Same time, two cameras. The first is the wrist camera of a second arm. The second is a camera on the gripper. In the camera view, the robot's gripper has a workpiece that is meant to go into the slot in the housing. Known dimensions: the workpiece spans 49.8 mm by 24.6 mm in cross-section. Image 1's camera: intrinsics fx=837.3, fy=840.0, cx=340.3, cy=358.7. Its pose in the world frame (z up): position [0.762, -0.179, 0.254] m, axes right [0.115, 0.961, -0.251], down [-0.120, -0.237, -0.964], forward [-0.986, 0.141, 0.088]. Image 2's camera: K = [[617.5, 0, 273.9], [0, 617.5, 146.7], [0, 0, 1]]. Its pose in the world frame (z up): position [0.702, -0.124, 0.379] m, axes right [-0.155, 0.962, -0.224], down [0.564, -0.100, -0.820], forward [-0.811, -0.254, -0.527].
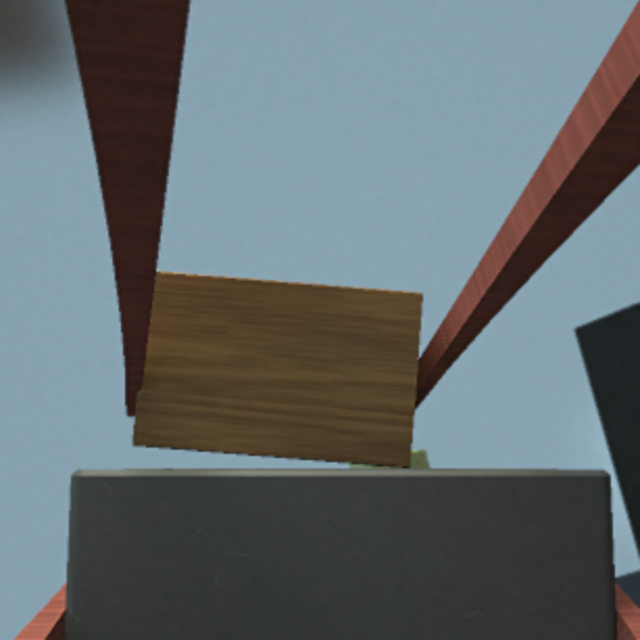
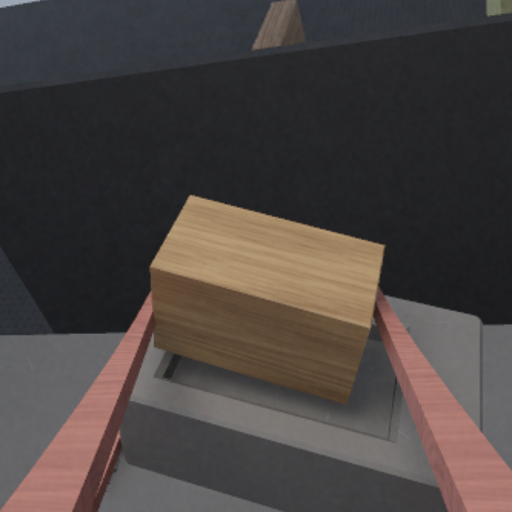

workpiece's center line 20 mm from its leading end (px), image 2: [268, 287]
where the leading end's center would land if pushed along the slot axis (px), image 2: [261, 342]
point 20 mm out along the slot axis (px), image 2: [291, 297]
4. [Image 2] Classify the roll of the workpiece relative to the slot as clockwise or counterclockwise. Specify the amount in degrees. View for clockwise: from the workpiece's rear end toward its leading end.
0.7° counterclockwise
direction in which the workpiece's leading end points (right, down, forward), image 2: [-0.09, 0.78, 0.62]
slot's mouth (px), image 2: [288, 349]
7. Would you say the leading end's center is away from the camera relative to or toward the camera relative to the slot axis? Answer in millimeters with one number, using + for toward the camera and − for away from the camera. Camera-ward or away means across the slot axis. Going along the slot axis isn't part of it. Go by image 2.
-2
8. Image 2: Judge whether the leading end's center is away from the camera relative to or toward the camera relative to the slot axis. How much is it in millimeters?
2 mm away
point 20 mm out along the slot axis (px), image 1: [314, 365]
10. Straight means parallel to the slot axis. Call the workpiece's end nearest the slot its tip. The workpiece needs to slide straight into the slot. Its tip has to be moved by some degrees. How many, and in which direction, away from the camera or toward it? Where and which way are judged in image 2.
3.9 degrees, toward the camera.
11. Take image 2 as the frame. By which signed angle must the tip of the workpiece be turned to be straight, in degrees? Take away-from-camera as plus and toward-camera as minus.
-3.9°
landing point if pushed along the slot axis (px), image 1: [275, 469]
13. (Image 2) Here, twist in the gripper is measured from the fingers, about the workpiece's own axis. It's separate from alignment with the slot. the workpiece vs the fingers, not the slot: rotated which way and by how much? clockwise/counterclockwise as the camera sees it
clockwise, 16.5°
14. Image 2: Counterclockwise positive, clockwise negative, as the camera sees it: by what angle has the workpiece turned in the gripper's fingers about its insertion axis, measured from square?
-16.5°
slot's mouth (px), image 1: [314, 469]
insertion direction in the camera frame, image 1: [0.00, 0.99, -0.13]
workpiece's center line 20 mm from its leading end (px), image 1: [284, 351]
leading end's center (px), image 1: [275, 454]
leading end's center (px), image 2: [261, 335]
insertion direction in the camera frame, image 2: [-0.03, 0.82, 0.57]
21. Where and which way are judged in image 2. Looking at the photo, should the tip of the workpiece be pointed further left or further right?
It should be pointed further right.
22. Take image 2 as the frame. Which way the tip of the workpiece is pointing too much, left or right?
It points too much to the left.
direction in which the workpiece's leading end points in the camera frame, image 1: [-0.08, 0.99, -0.08]
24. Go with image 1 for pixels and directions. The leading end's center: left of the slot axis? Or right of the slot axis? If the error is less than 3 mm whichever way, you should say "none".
left
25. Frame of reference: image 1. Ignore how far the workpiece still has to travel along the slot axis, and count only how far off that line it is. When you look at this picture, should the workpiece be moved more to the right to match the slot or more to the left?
right
